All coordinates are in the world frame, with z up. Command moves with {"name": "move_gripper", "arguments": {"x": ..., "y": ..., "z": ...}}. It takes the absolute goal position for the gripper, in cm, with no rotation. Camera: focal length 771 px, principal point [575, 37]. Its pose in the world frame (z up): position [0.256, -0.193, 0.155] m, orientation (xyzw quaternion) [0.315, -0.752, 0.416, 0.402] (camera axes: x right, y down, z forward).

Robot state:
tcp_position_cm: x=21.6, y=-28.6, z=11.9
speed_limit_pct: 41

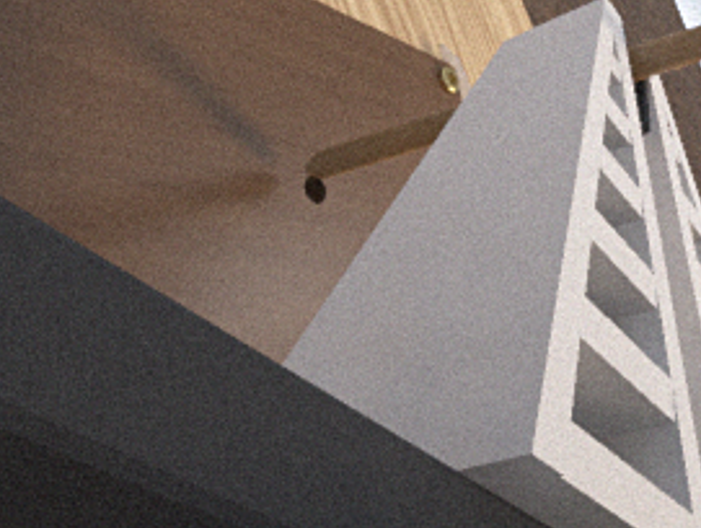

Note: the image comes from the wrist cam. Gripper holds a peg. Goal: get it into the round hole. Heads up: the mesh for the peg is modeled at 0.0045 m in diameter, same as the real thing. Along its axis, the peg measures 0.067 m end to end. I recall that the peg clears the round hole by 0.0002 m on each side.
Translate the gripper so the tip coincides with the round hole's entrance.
{"name": "move_gripper", "arguments": {"x": 21.1, "y": -28.8, "z": 11.5}}
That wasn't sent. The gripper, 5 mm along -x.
{"name": "move_gripper", "arguments": {"x": 21.1, "y": -28.6, "z": 11.9}}
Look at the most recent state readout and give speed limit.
41%
